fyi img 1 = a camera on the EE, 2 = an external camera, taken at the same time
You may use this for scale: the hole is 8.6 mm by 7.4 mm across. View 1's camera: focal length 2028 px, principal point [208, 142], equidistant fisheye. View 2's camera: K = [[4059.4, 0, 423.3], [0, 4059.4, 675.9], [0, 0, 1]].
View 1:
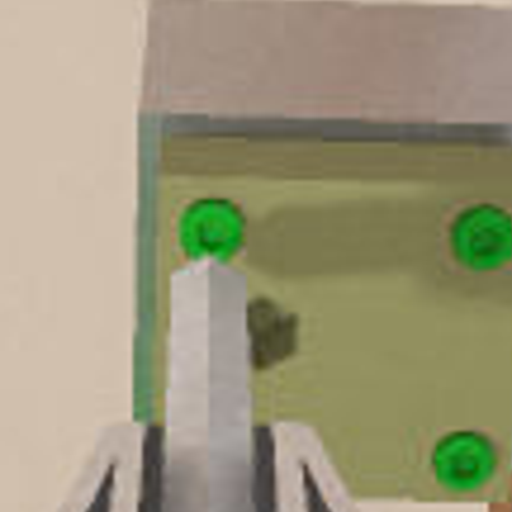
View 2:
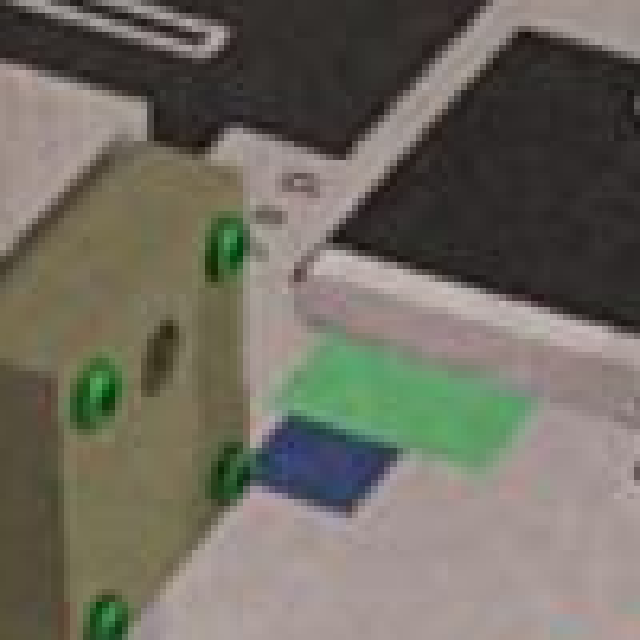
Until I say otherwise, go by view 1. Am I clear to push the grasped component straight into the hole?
No. Move the grasped component 5.2 mm right and 10.1 mm to the far side. Then guide it straight in.
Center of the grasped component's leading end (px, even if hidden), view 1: [208, 291]
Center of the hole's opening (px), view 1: [261, 335]
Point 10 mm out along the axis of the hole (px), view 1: [263, 378]
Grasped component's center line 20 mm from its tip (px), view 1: [208, 382]
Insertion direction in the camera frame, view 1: [0.00, -0.33, 0.94]
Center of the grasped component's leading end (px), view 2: [312, 287]
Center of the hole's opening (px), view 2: [162, 360]
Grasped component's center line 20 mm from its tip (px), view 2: [503, 343]
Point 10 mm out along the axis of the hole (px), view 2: [255, 388]
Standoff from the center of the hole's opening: 11.1 mm
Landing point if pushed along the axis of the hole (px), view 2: [208, 256]
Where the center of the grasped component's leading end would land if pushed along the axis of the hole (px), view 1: [208, 247]
